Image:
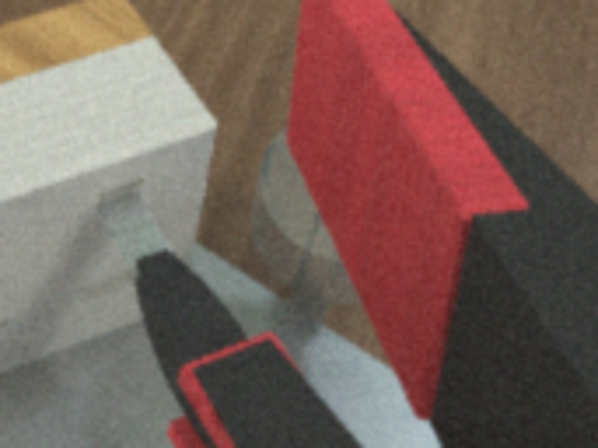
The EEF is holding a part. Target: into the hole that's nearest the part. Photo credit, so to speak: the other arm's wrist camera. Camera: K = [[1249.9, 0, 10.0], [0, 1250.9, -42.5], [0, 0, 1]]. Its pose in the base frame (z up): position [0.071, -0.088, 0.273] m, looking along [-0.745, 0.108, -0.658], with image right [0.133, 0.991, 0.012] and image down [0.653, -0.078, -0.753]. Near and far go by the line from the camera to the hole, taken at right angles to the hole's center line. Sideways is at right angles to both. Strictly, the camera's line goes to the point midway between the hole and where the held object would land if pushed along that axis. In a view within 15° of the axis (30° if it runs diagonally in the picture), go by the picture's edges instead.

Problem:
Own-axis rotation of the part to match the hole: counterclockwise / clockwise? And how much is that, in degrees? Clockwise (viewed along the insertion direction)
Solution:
Hard to tell from this view: probably between 25° clockwise and 7° counterclockwise. I'd look again from closer, or from another side.
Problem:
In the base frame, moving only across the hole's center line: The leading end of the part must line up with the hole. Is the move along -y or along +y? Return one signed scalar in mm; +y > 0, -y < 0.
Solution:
+0.9
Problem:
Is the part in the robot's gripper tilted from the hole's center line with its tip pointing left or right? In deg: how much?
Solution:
Right, 1°
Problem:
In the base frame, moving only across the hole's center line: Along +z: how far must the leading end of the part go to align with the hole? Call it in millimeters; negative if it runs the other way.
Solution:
+2.4
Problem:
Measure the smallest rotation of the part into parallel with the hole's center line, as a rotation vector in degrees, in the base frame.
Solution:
[1, -2, 1]
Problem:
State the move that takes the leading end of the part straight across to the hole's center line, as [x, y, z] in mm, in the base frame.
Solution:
[-0.3, 0.9, 2.4]
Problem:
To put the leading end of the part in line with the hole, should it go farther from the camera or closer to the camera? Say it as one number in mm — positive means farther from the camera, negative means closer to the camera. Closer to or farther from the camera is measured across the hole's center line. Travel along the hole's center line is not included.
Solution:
-1.8
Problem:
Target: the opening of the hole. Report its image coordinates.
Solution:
(119, 192)
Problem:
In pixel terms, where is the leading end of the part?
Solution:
(115, 201)
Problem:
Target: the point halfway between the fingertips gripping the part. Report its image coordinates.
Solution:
(218, 383)
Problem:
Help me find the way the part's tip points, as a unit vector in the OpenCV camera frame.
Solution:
[-0.39, -0.64, 0.67]
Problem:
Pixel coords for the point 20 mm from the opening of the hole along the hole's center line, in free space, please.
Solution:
(163, 264)
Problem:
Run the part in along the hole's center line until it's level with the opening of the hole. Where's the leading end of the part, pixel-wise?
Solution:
(114, 201)
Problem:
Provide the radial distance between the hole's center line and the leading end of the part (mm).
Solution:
2.6 mm
